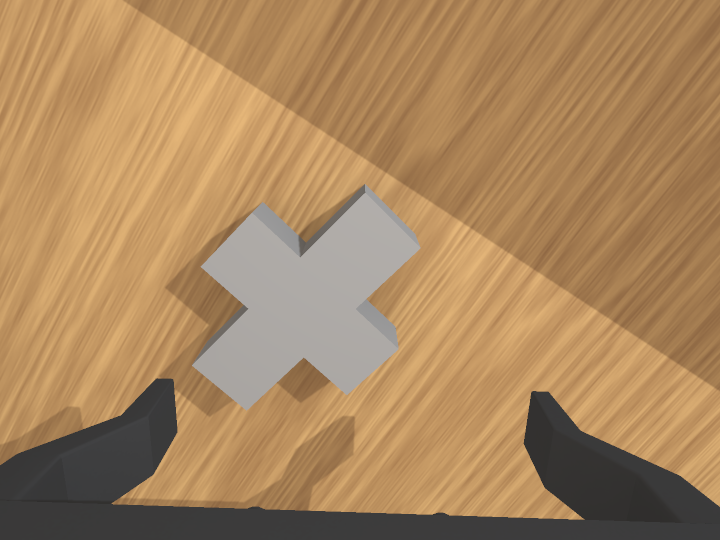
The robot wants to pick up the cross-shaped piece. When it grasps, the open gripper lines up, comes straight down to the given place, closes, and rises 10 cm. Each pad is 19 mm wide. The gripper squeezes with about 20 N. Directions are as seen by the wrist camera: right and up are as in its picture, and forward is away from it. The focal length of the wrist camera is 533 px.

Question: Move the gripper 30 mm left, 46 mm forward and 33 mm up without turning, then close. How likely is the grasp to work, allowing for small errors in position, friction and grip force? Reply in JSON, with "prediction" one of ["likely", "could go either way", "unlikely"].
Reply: {"prediction": "likely"}

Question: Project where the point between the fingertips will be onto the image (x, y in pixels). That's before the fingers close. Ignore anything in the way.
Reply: (274, 295)
